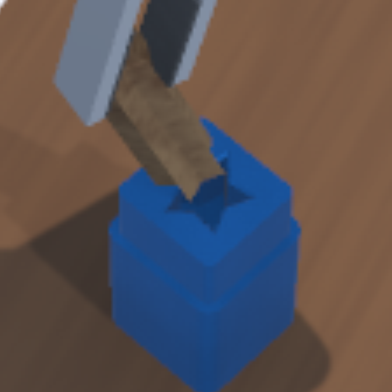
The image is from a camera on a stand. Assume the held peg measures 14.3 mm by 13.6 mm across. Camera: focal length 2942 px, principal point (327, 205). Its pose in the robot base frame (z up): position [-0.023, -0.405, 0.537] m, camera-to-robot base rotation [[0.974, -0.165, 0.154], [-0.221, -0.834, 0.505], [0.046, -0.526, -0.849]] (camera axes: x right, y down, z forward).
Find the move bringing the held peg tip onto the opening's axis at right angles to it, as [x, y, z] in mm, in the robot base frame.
[2.3, -3.2, 0.0]
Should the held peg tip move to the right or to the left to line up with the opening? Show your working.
Tip at (191, 169), opening at (205, 190)
Gap along the axis ≈ 3.3 mm
Pushed straight in, it lands at (191, 178)
Its miss has a component of 14.8 px to the left
Scale that way ≈ 5.12 px/mm
Offset = 14.8 / 5.12 = 2.9 mm
=> right
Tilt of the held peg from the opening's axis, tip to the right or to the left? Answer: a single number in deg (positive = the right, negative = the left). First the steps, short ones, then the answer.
Tip at (191, 169)
30 mm back along its center line: (136, 92)
If it were straight, that would be at (192, 83)
The difference has a component of 55.6 px to the left
At about 5.38 px/mm, that's 55.6 / 5.38 = 10.3 mm
Its top leans asin(10.3 / 30) = 20° that way, so its tip points to the right
=> 20
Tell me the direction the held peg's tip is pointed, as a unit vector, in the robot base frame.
[0.34, -0.04, -0.94]
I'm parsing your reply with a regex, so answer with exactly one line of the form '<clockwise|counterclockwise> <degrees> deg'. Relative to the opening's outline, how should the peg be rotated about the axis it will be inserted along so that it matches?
counterclockwise 11 deg
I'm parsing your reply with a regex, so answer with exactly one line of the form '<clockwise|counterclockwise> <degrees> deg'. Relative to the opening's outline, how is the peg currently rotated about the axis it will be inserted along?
clockwise 11 deg
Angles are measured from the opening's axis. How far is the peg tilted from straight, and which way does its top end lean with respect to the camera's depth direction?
2 degrees, top end toward the camera
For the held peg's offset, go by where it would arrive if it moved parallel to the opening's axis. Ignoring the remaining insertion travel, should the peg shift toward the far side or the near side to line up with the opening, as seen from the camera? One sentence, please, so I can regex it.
It should shift toward the near side.
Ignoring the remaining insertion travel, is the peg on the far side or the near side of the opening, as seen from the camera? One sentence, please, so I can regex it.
It is on the far side.
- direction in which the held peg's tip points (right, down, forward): [0.30, 0.47, 0.83]
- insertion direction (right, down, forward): [-0.05, 0.53, 0.85]
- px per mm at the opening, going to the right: 5.1
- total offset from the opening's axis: 3.9 mm
